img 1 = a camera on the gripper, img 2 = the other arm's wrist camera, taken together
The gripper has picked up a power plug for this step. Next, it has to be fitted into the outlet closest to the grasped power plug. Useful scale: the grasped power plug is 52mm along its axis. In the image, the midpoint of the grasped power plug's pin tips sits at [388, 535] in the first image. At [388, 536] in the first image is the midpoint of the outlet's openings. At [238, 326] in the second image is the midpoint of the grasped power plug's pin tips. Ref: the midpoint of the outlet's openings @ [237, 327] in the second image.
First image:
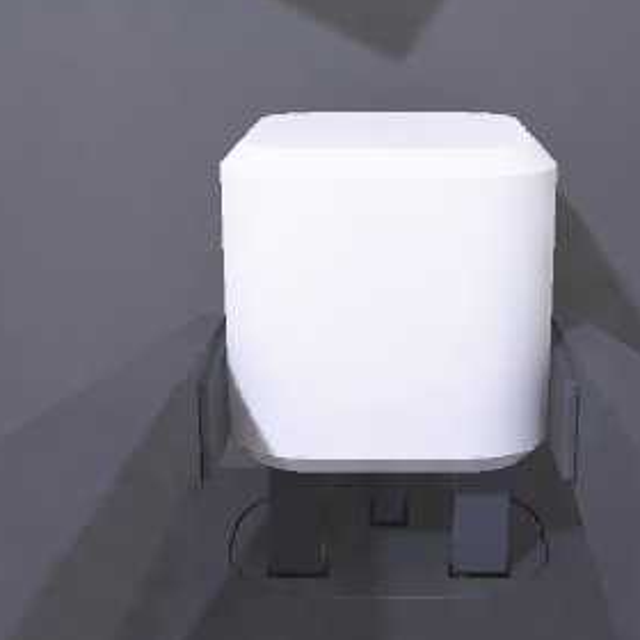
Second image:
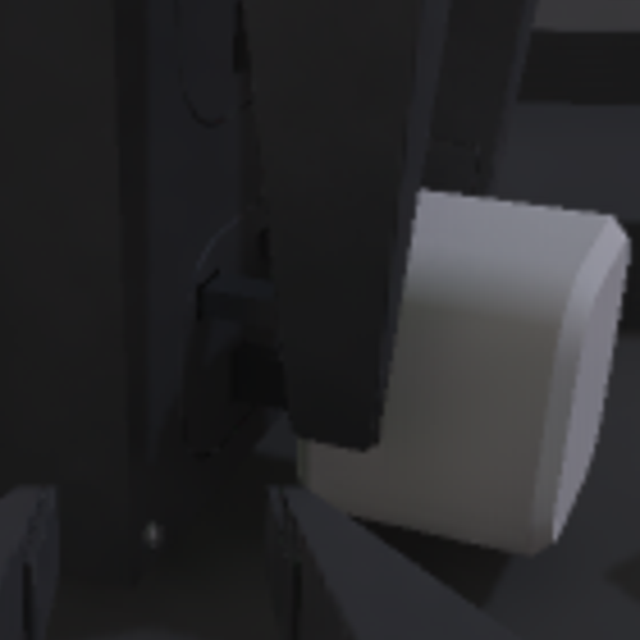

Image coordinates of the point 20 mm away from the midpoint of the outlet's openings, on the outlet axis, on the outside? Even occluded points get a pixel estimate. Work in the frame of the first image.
[388, 388]
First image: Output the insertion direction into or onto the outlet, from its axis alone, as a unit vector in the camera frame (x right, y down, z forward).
[0.00, 0.96, 0.27]
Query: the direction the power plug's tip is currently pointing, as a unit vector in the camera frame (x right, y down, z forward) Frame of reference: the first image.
[0.00, 0.96, 0.27]
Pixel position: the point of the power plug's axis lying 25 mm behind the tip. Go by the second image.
[399, 355]
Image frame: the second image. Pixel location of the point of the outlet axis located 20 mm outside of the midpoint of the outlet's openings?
[364, 350]
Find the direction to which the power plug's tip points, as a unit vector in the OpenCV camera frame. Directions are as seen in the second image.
[-0.90, -0.22, 0.38]
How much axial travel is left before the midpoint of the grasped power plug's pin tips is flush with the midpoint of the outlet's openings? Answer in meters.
0.0002 m
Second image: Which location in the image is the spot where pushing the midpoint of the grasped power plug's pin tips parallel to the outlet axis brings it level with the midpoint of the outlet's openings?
[237, 325]
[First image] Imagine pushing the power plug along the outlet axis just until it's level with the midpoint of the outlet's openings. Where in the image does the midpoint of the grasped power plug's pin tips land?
[388, 537]
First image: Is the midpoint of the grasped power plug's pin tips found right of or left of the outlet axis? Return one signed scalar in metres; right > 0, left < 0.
0.0000
